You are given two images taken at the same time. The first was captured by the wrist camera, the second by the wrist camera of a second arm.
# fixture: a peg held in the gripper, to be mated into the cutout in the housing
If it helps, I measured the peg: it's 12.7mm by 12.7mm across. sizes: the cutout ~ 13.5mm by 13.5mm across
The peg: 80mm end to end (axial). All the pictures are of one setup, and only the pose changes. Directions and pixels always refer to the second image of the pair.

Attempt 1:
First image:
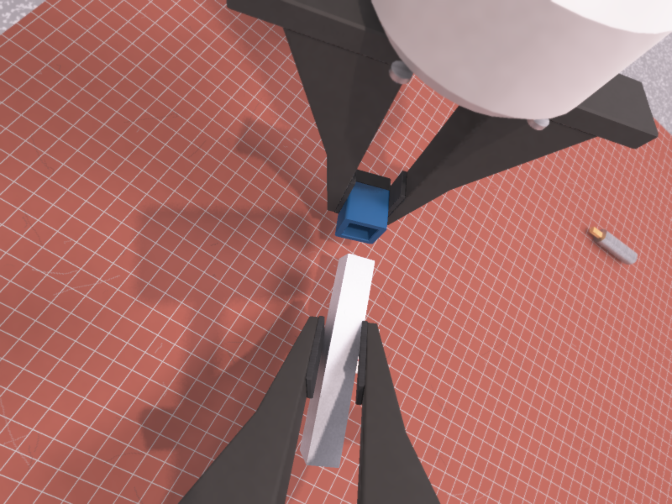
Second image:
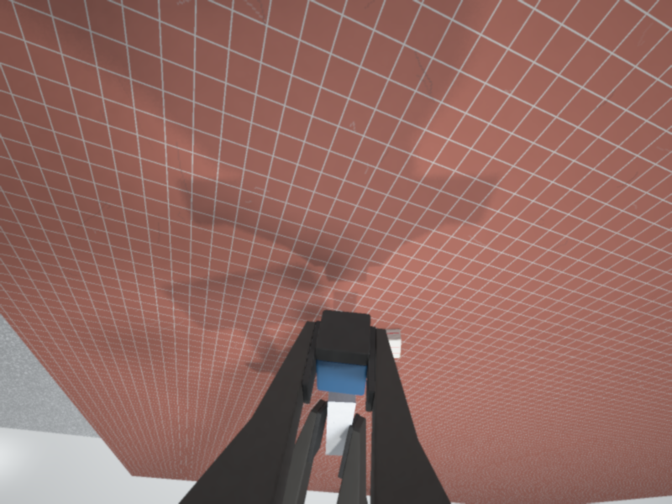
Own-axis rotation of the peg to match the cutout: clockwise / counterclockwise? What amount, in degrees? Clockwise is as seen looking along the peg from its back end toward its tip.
5 degrees counterclockwise
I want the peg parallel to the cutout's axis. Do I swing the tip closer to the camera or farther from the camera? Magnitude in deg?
6 degrees farther
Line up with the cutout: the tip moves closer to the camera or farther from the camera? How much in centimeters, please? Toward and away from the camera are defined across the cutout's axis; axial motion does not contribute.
0.0 cm
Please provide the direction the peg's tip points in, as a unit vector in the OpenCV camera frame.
[0.04, -0.75, -0.66]

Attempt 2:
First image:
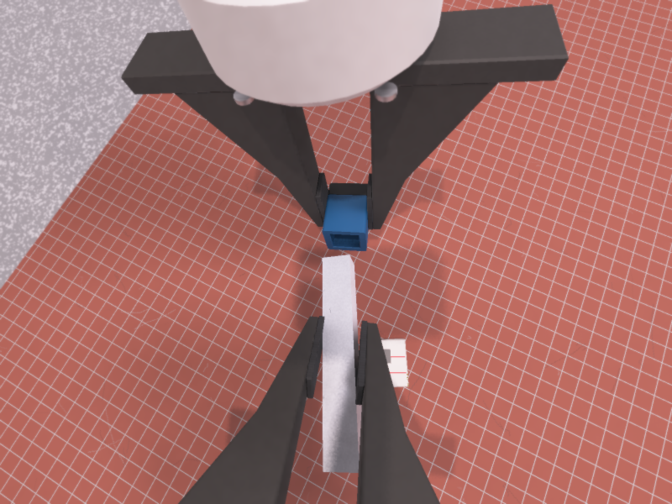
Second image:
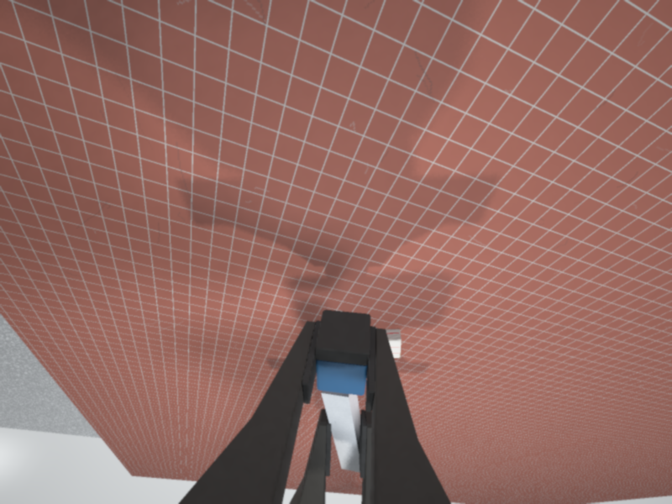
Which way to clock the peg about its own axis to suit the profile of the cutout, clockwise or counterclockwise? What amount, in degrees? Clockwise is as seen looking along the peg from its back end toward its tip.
6 degrees clockwise
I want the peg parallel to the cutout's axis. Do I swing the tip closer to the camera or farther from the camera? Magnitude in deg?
1 degree closer
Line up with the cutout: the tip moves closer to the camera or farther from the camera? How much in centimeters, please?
0.1 cm closer
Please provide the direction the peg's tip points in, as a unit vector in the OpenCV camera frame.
[-0.13, -0.83, -0.54]
